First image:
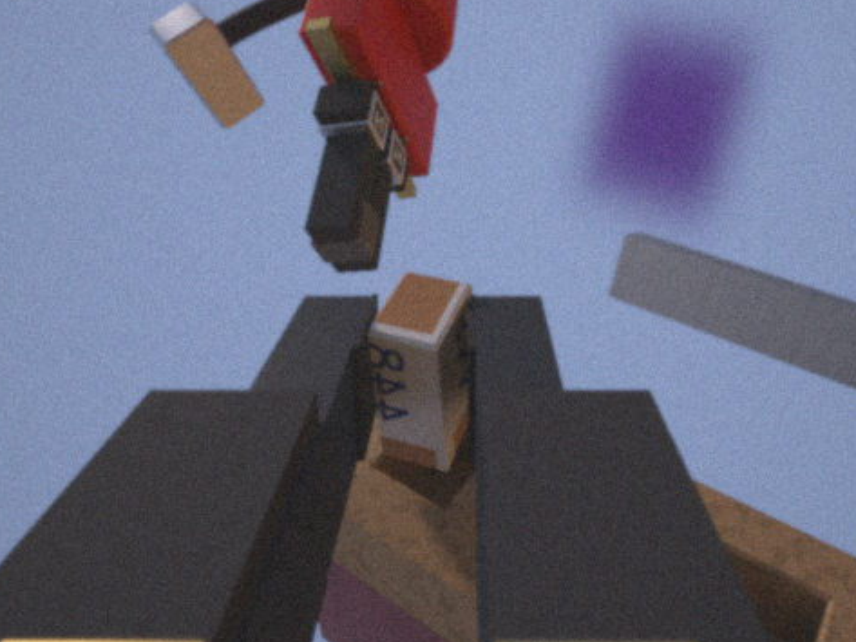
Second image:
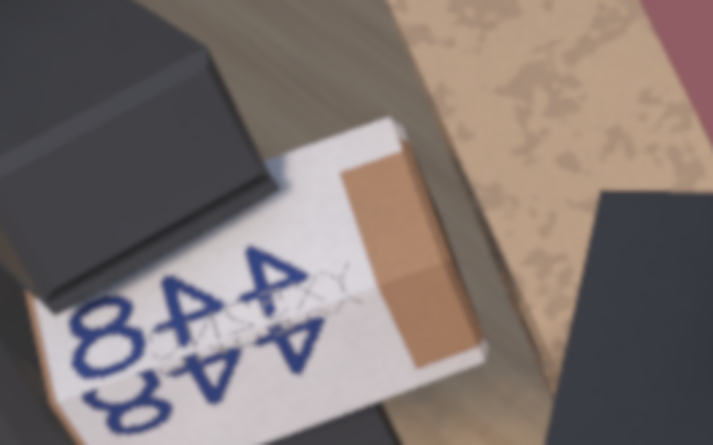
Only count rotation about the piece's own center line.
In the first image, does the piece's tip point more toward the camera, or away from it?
away
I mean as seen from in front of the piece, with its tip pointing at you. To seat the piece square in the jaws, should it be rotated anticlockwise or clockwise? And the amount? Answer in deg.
clockwise, 19°
